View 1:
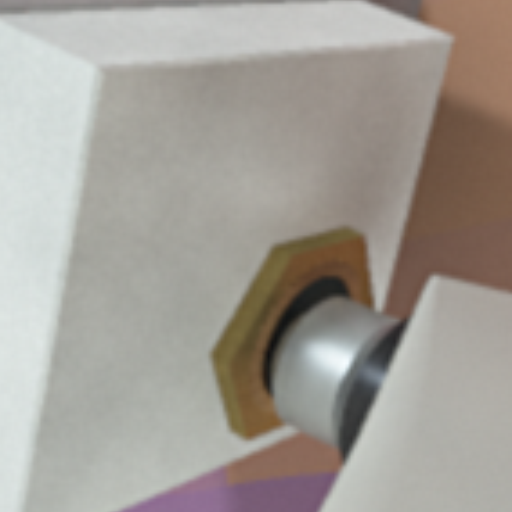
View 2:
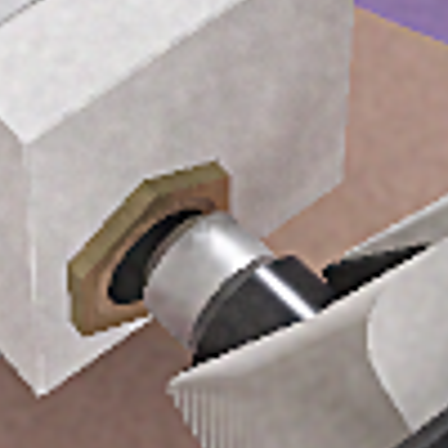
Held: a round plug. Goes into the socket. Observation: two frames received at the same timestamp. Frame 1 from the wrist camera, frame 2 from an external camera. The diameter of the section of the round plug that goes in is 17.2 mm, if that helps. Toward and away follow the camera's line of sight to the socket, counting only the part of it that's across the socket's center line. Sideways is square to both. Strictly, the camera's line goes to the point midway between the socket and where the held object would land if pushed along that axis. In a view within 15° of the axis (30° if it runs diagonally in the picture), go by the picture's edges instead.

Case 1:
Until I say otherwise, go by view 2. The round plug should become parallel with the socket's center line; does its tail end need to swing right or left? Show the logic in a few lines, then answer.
Tip at (176, 251)
10 mm back along its center line: (227, 298)
If it were straight, that would be at (224, 301)
The difference has a component of 4.9 px right
At about 7.43 px/mm, that's 4.9 / 7.43 = 0.7 mm
Its tail end leans asin(0.7 / 10) = 4° that way, so its tip points left
=> left

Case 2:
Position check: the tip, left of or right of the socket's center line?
right

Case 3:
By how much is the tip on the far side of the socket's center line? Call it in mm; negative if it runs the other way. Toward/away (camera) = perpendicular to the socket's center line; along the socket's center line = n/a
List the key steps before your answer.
View 2: tip at (176, 251), socket at (157, 256)
View 1: tip at (303, 354), socket at (307, 337)
Let g be the gap along the axis, d the offset away from view 2's camera, and s the offset to the right in view 2
s ≈ 2.5 mm
In view 2 it looks 1.3 mm out along the axis: 0.91 g + 0.41 d = 1.3
In view 1 it looks 2.1 mm across the axis (down is positive): -0.77 d - 0.64 s = 2.1
Solving: g = 3.6 mm, d = -4.8 mm
=> -4.8
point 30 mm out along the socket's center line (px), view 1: (498, 441)
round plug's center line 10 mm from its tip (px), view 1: (367, 384)
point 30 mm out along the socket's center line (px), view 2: (300, 410)
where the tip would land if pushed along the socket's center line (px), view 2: (160, 233)
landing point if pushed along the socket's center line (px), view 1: (282, 342)

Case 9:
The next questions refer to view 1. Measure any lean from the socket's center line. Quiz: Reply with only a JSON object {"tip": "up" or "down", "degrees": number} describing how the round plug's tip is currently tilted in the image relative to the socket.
{"tip": "down", "degrees": 3}

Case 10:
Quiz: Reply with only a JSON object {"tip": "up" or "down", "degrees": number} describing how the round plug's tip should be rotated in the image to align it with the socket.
{"tip": "up", "degrees": 3}

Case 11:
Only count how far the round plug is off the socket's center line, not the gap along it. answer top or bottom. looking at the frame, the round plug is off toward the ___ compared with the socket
bottom

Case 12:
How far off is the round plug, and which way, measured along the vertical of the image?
2.1 mm toward the bottom
